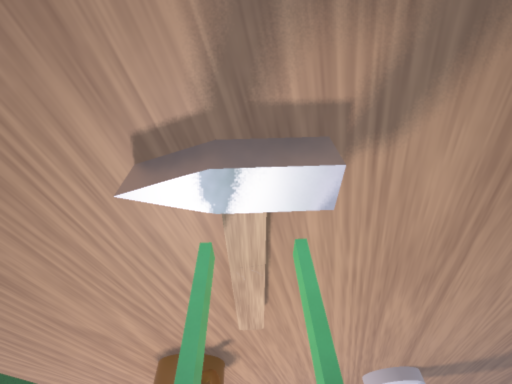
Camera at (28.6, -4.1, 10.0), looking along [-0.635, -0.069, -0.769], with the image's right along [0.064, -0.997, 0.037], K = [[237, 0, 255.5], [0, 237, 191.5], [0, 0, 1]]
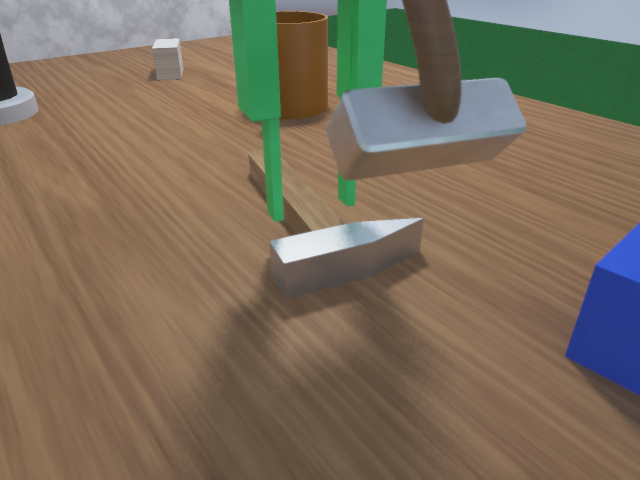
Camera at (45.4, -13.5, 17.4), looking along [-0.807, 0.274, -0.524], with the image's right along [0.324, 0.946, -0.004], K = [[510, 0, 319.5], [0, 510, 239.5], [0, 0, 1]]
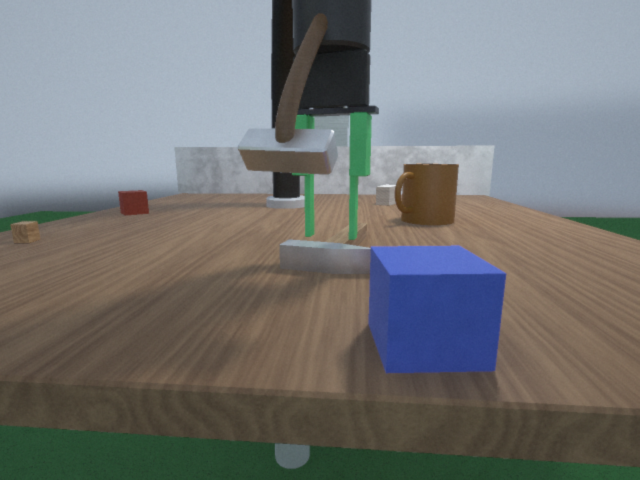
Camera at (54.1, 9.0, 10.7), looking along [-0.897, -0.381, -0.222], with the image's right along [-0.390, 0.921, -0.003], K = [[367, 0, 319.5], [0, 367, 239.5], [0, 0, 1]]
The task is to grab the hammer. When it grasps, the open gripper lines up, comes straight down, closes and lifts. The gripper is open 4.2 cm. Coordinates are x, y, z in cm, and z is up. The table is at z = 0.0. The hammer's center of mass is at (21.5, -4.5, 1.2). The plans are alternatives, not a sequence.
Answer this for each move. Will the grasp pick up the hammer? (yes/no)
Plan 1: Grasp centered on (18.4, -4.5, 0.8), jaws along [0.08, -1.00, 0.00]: yes
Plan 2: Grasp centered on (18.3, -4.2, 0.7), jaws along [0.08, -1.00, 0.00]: yes
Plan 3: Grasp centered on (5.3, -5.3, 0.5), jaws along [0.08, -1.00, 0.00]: no
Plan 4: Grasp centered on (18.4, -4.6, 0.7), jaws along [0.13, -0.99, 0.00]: yes
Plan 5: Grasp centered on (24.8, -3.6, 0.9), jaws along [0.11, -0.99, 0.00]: no
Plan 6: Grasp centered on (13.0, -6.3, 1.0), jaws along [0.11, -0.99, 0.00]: no
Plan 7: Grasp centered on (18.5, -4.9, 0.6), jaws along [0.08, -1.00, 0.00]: yes
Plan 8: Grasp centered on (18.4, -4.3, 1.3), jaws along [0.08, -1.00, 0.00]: yes
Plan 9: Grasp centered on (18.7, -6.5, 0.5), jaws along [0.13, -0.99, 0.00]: no
